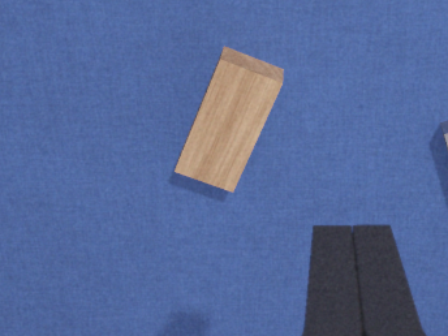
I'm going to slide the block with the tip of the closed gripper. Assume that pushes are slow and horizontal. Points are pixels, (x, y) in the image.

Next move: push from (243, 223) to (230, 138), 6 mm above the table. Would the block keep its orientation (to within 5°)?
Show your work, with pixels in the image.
In the image, it goes mostly up.
The center of mass is at (228, 120).
The push's line passes through the center of mass.
Pushing up, through the center of mass, slides it with almost no turn.
Answer: Yes.
